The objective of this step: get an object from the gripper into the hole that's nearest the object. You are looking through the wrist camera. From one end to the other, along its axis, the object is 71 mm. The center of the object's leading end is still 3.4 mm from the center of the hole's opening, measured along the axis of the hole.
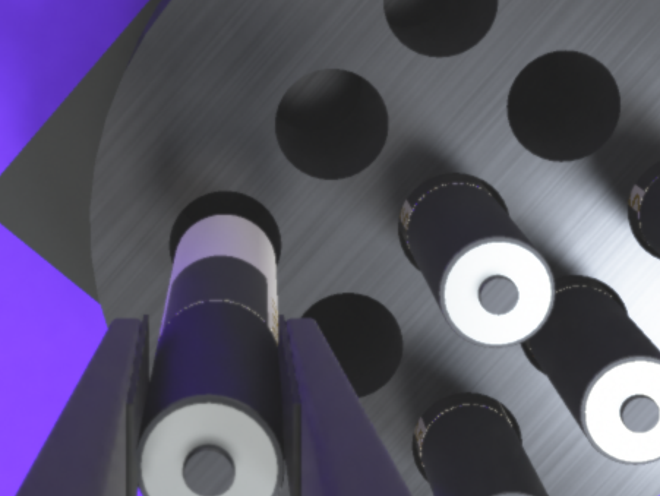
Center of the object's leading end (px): (225, 262)
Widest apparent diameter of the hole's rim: 112 px
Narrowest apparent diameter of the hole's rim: 108 px
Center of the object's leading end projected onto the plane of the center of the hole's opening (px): (225, 256)

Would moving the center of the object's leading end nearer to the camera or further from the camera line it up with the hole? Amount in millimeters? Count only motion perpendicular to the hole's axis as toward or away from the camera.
2 mm nearer

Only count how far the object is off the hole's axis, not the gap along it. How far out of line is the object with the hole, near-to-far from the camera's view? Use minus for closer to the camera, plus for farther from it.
+2 mm
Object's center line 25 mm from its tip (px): (220, 318)
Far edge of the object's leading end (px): (226, 310)

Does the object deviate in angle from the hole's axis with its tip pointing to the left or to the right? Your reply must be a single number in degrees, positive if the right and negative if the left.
+2

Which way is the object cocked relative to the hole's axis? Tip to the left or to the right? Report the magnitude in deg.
2° right
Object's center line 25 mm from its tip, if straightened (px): (226, 317)
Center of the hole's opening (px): (225, 245)
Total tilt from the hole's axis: 2°
